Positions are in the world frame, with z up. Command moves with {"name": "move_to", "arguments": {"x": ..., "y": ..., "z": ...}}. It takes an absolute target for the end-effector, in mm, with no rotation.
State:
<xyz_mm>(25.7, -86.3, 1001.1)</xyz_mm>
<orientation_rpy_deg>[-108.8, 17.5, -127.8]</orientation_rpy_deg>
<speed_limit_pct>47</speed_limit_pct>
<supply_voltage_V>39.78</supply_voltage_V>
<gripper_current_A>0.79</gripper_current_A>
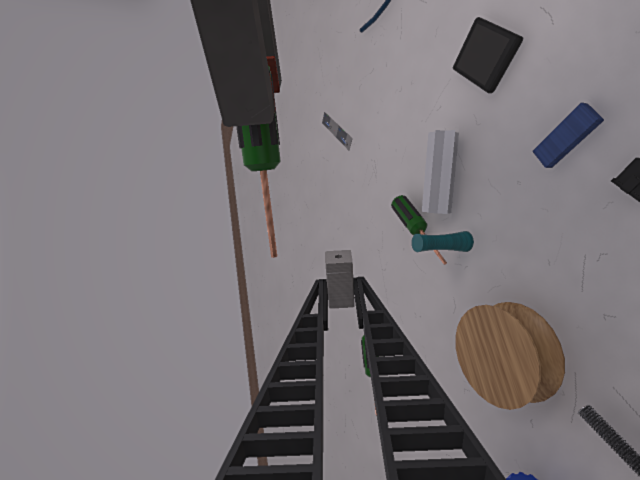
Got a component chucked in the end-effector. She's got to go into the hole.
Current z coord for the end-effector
1001.1 mm
